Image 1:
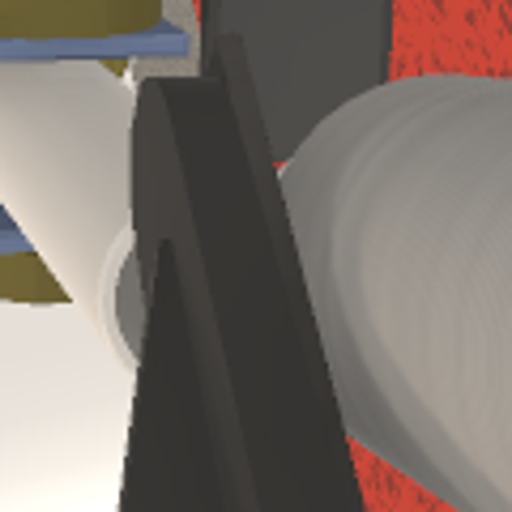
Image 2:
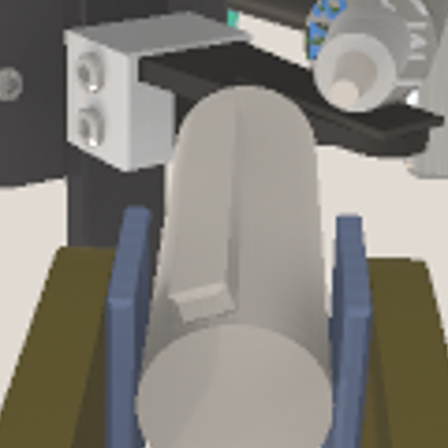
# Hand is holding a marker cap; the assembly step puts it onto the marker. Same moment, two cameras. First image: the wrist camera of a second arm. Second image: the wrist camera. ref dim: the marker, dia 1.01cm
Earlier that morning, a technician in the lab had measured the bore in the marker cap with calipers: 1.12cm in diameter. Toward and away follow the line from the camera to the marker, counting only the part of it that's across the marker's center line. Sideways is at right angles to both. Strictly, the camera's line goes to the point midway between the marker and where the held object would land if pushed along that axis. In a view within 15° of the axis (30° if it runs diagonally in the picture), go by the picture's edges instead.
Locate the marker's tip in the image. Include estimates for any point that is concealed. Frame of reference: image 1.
(301, 216)
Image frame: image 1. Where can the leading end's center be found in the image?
(205, 298)
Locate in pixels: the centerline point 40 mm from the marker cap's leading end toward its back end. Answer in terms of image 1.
(47, 126)
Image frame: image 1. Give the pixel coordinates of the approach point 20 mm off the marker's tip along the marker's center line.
(205, 182)
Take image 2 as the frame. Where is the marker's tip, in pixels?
(344, 93)
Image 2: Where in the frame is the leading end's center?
(246, 150)
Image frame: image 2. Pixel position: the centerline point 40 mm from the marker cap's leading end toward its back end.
(236, 372)
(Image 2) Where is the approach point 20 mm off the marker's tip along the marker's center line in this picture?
(313, 155)
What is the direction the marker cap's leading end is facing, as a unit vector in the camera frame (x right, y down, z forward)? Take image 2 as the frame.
[0.09, -0.27, 0.96]
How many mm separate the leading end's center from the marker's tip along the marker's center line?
19 mm
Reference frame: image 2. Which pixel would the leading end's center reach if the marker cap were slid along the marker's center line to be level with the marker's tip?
(282, 94)
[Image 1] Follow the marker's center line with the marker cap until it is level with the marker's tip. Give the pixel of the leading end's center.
(296, 351)
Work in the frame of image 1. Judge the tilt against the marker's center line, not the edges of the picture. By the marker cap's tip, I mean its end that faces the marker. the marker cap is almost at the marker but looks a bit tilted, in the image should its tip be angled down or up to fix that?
its tip should be angled up.
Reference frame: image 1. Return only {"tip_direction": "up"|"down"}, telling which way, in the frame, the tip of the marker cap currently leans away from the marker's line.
{"tip_direction": "down"}
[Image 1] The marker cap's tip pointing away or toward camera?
away
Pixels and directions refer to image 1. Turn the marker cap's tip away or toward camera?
toward
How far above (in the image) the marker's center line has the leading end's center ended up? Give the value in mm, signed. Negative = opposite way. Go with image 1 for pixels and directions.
-6
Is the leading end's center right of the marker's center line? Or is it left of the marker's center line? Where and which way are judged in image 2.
left
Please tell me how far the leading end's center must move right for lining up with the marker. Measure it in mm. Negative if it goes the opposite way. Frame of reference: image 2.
6
